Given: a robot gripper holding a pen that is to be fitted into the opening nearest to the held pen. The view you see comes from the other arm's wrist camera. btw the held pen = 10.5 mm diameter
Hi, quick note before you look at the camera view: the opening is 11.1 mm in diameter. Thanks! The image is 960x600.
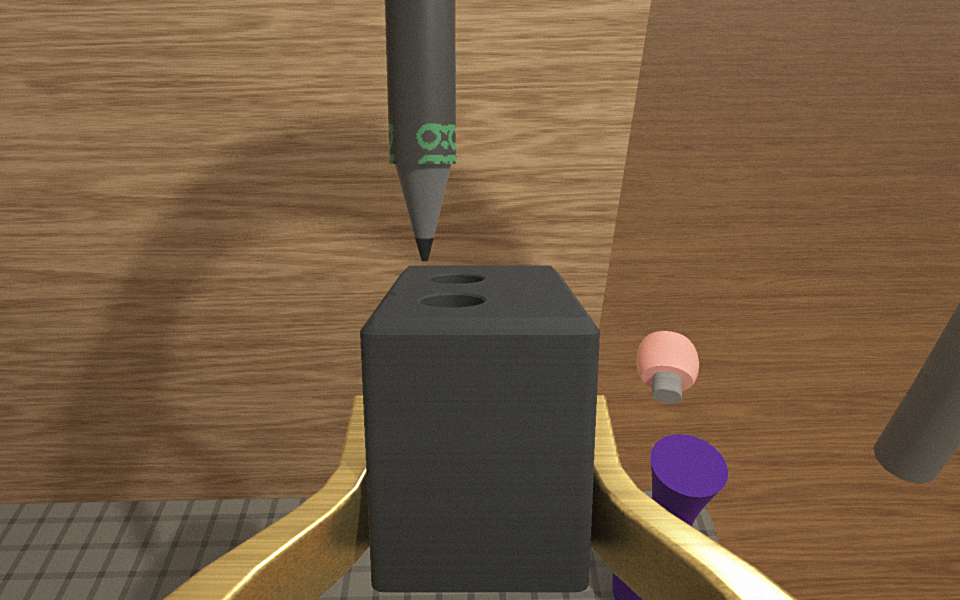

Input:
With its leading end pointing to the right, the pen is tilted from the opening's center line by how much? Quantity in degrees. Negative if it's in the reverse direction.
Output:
-0.2

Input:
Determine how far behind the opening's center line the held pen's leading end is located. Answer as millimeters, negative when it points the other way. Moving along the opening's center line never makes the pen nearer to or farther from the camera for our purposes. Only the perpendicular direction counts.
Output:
-2.9

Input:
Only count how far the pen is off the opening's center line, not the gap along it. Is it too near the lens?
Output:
Yes

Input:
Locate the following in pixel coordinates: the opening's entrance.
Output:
(452, 299)

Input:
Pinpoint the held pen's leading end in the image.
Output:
(424, 260)

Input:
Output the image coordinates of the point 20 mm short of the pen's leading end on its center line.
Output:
(422, 134)

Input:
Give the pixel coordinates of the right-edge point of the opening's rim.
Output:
(484, 299)

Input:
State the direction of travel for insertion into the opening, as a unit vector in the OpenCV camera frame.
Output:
[0.00, 0.98, 0.22]

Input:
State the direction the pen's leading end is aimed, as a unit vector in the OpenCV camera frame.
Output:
[0.00, 0.97, 0.23]

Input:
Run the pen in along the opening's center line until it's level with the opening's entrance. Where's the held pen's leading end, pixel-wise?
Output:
(425, 303)

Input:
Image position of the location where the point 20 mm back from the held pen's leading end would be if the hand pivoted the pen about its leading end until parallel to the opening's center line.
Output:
(422, 134)
